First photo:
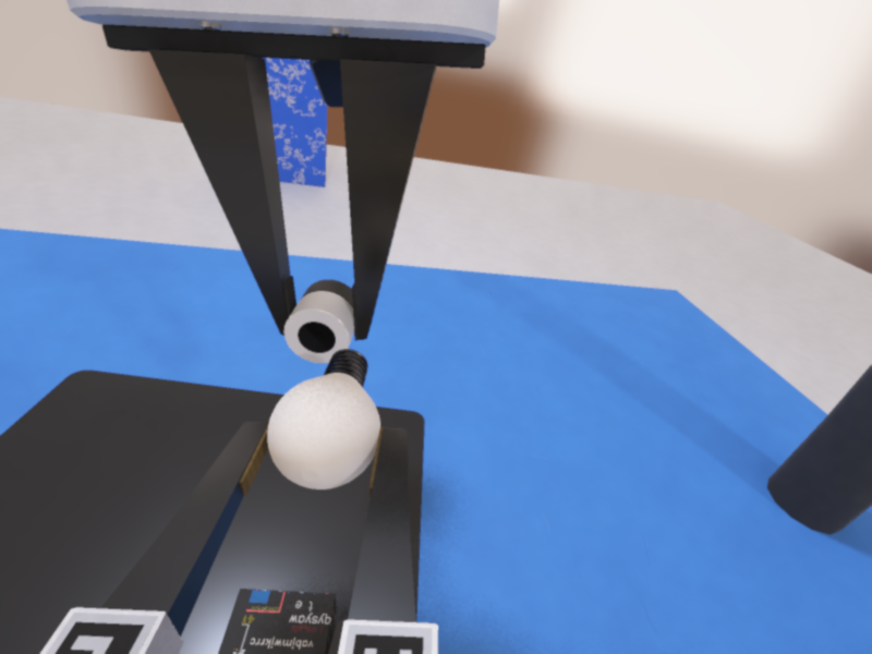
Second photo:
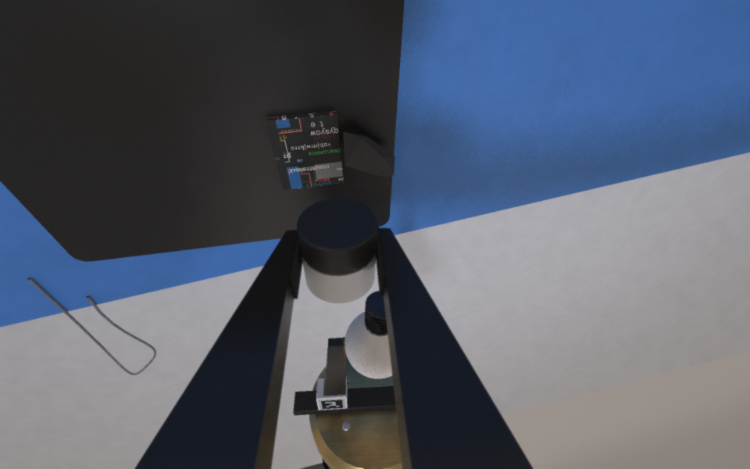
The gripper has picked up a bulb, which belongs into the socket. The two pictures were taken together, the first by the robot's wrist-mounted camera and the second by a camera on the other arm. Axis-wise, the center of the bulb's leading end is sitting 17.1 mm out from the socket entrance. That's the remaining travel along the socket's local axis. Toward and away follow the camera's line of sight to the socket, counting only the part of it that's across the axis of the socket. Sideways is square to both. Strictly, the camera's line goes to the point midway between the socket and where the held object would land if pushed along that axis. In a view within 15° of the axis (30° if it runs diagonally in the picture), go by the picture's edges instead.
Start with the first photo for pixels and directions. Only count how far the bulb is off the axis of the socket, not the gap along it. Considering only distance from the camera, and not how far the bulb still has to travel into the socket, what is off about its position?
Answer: It is too close to the camera

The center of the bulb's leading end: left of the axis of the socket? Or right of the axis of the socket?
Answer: right

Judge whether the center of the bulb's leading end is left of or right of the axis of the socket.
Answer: right

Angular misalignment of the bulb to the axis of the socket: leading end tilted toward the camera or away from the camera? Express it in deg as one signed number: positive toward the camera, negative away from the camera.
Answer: 0.6

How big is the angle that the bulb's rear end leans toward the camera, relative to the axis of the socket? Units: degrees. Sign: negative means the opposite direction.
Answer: -0.6

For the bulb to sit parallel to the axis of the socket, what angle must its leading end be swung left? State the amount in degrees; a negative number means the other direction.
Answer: 0.7
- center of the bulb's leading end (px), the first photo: (349, 363)
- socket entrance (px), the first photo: (316, 337)
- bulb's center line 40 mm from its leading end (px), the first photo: (318, 452)
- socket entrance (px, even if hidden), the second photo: (340, 275)
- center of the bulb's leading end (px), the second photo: (382, 303)
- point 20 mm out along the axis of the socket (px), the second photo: (342, 306)
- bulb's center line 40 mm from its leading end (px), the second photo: (377, 350)
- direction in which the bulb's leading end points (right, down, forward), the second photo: [0.05, -0.72, -0.69]
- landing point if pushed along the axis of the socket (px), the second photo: (384, 276)
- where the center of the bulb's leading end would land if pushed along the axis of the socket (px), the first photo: (358, 337)

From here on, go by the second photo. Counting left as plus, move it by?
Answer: 16.3 mm
